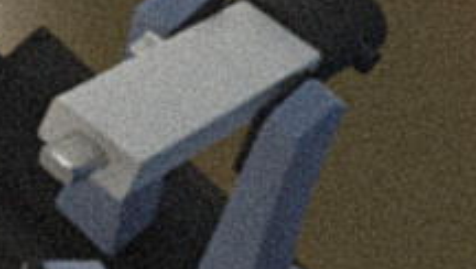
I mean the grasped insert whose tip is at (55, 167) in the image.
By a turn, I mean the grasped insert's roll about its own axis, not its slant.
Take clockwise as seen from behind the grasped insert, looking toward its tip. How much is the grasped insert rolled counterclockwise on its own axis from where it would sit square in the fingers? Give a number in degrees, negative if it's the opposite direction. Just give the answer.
-7
